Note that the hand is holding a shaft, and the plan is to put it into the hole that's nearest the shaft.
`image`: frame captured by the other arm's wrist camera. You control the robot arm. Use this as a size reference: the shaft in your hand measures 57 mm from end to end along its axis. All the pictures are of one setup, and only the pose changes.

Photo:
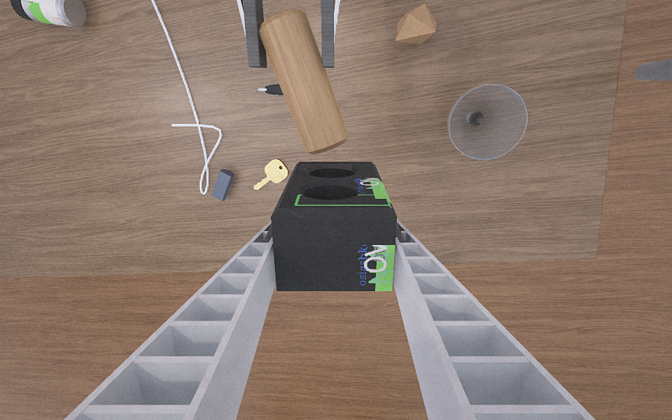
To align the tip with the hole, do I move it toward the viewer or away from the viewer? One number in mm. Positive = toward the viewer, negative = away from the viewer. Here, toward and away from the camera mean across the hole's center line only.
3.3
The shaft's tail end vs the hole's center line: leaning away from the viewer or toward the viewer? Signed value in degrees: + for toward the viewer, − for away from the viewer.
-2
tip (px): (328, 147)

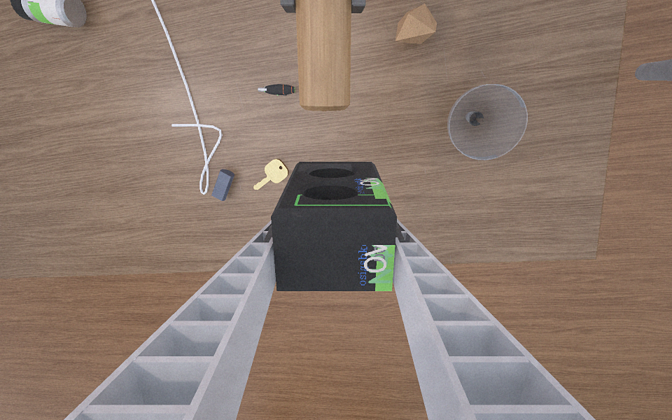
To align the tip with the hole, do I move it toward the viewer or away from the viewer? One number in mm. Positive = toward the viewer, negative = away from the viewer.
-6.3
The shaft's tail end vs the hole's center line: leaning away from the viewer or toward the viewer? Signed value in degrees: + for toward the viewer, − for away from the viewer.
0
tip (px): (324, 109)

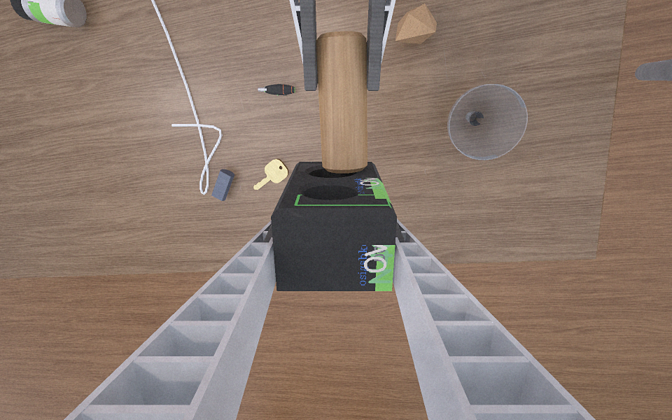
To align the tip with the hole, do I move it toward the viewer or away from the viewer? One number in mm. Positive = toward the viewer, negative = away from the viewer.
0.3
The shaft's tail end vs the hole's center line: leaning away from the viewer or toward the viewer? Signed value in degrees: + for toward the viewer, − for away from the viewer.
-2
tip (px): (345, 169)

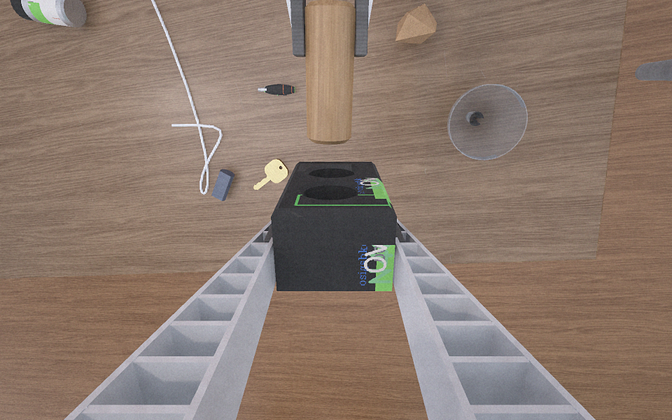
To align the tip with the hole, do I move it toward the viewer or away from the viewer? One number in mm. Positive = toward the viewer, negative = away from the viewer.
9.1
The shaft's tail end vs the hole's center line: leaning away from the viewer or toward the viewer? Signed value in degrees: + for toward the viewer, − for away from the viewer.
3
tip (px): (329, 140)

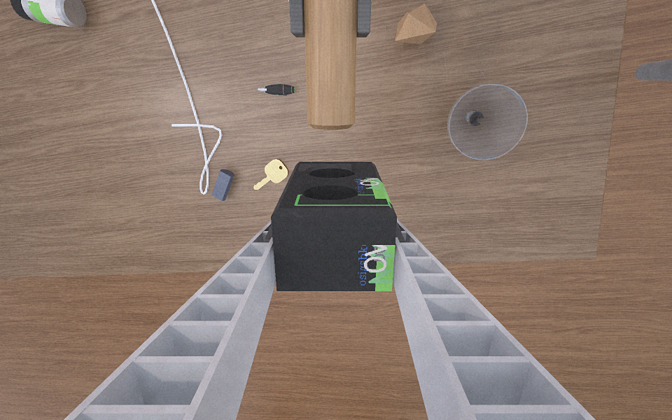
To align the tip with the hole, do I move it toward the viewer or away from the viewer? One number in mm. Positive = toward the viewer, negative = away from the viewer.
0.0
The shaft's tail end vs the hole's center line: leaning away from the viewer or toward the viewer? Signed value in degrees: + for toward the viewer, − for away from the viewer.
0
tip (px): (331, 127)

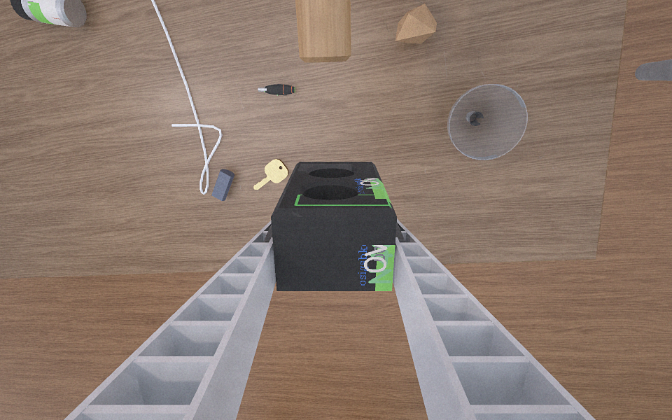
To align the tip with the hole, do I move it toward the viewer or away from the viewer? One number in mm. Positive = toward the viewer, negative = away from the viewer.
-2.4
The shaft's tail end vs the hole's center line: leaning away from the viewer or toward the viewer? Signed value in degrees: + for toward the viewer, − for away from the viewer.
4
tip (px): (325, 61)
